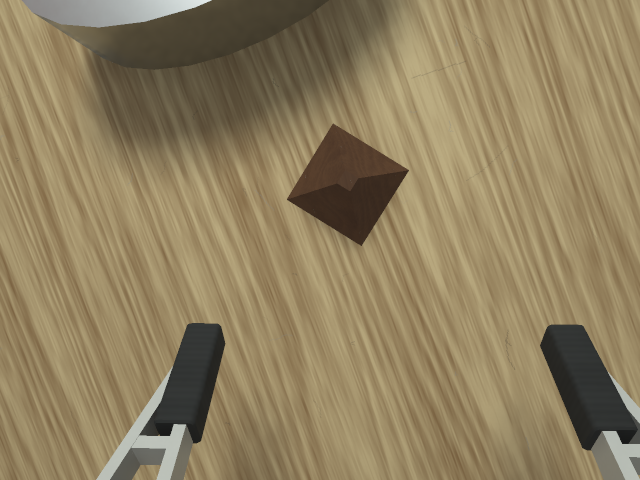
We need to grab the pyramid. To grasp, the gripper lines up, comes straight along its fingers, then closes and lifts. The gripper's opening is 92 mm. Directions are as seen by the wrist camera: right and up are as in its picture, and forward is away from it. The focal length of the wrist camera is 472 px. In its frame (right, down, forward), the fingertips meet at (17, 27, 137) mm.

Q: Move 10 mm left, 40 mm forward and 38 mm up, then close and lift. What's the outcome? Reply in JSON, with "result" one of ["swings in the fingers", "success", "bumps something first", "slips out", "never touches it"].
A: {"result": "slips out"}

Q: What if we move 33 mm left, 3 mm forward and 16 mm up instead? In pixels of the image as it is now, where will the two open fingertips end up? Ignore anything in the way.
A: (116, 279) and (423, 278)

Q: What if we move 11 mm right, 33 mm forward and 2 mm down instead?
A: (272, 322) and (529, 323)

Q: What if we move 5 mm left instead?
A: (205, 334) and (524, 335)
